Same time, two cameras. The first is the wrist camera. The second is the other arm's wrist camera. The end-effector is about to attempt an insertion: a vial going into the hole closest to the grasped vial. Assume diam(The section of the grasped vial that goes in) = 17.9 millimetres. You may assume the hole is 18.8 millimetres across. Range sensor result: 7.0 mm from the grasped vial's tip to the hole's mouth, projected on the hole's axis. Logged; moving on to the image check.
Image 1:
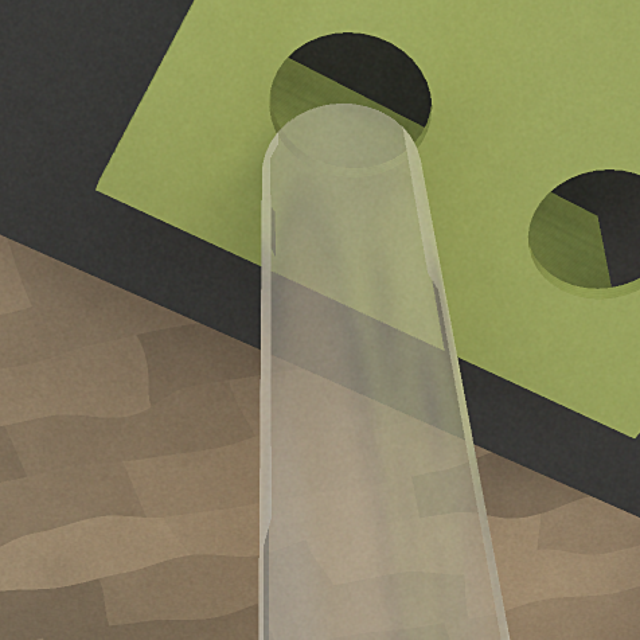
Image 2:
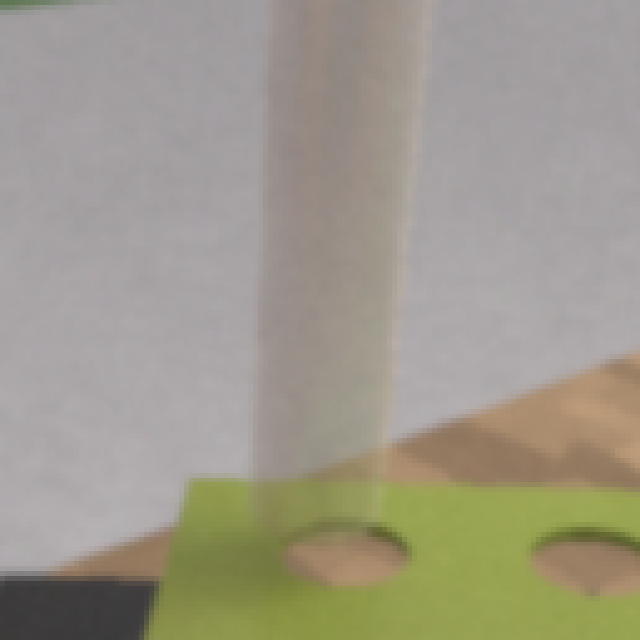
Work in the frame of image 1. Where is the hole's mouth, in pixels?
(350, 107)
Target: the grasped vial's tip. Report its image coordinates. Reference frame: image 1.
(341, 170)
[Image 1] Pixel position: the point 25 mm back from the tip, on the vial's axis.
(352, 293)
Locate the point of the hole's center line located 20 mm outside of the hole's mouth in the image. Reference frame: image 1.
(342, 195)
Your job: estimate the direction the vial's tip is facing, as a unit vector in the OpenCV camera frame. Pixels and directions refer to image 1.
[-0.12, -0.53, 0.84]
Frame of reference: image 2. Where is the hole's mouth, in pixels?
(344, 551)
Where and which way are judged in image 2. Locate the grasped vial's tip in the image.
(314, 513)
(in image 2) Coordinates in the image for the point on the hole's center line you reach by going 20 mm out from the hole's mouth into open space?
(347, 425)
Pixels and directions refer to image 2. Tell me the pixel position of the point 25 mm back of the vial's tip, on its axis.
(325, 354)
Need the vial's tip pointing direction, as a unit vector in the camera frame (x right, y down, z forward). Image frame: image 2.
[-0.05, 0.83, 0.55]
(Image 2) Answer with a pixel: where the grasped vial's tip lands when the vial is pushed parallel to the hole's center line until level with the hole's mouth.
(313, 556)
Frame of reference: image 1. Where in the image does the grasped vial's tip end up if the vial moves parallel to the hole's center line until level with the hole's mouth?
(344, 141)
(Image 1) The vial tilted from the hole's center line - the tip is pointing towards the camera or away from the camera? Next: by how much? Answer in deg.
1 deg away
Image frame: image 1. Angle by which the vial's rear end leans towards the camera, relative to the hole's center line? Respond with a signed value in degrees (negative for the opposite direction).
+1
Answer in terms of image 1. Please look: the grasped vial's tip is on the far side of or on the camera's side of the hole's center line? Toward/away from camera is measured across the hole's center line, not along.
Far side
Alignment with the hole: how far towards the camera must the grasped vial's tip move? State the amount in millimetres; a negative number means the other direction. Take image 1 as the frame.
+5
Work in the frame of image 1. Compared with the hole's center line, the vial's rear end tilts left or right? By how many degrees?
5 deg right
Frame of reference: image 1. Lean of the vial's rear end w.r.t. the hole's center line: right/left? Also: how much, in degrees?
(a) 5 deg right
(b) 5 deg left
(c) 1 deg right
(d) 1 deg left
a
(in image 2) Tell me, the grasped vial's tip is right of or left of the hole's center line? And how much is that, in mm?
4 mm left
